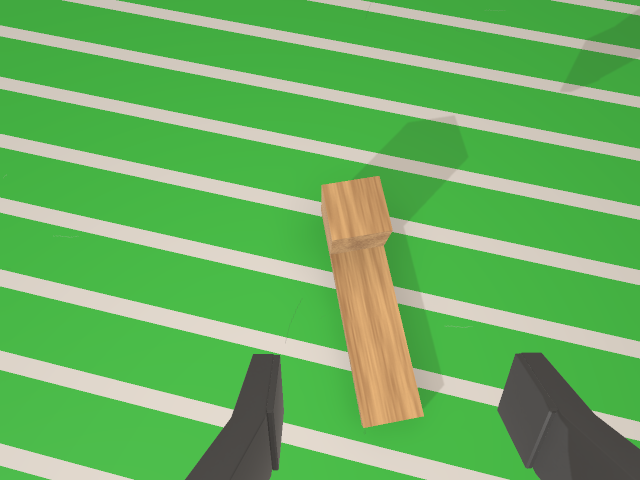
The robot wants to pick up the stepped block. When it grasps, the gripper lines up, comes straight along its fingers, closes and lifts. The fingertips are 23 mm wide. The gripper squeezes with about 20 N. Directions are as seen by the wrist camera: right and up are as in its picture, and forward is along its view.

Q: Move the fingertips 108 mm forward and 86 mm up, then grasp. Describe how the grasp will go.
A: The fingers miss it, and close on air.

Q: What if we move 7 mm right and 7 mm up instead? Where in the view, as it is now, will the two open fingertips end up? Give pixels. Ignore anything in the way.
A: (306, 358) and (528, 357)

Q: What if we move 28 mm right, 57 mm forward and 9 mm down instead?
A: (357, 354) and (504, 354)

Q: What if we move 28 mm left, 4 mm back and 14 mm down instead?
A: (180, 437) and (412, 436)

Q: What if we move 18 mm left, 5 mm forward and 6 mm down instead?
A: (224, 396) and (437, 395)
